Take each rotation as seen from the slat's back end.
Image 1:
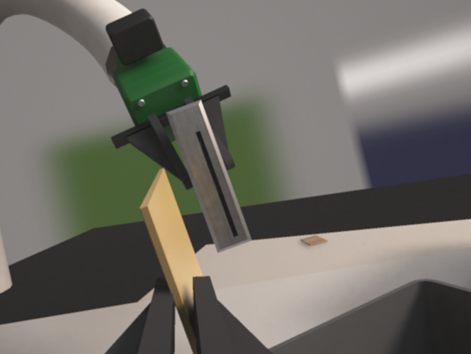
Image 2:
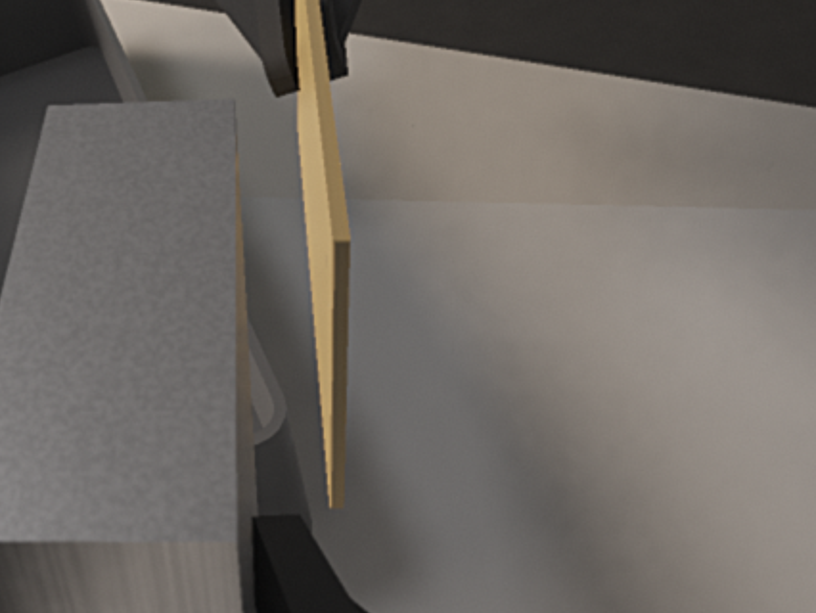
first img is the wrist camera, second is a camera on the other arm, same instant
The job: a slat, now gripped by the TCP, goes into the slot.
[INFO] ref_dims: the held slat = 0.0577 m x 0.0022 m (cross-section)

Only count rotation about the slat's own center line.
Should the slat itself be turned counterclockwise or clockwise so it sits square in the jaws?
clockwise
